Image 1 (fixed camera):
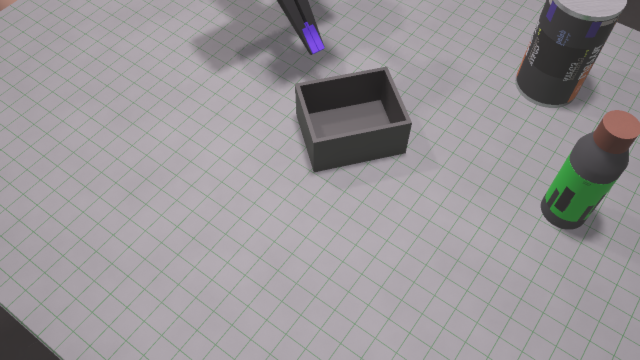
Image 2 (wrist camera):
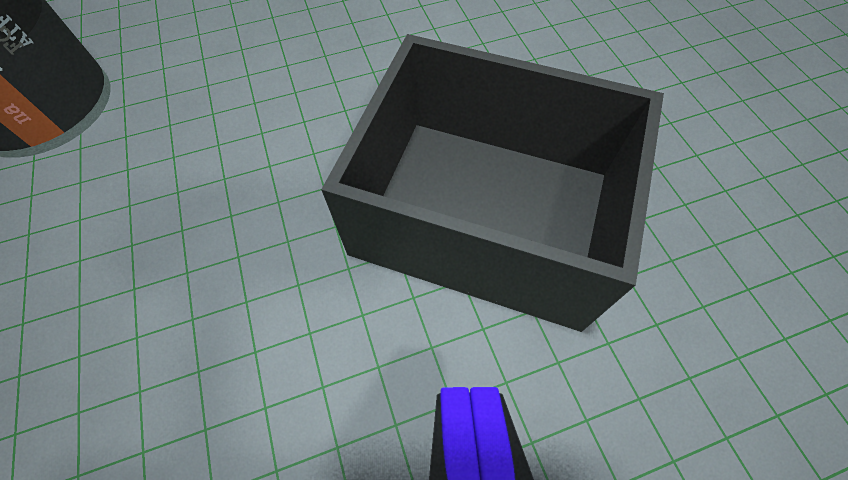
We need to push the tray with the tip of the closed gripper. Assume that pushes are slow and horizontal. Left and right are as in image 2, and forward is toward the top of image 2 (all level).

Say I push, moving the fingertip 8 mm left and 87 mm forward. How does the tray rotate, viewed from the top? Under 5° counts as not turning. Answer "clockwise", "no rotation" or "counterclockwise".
clockwise

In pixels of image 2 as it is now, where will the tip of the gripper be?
(434, 131)

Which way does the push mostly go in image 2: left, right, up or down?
up

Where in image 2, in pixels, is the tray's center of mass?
(491, 188)
